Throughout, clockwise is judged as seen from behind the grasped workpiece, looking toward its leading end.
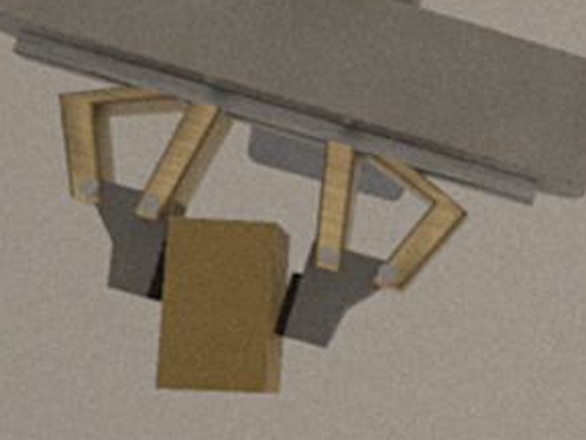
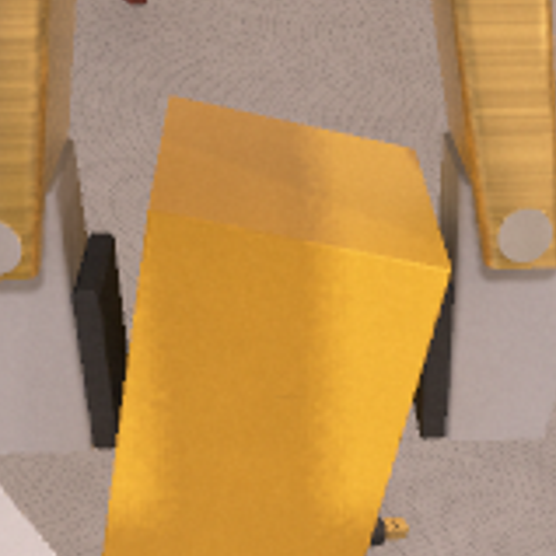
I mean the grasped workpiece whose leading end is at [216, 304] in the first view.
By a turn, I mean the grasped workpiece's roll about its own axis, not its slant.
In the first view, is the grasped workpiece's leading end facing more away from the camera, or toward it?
toward
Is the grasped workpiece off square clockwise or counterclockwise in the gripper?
clockwise
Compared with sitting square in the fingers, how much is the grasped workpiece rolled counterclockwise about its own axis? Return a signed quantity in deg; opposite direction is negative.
-13.1
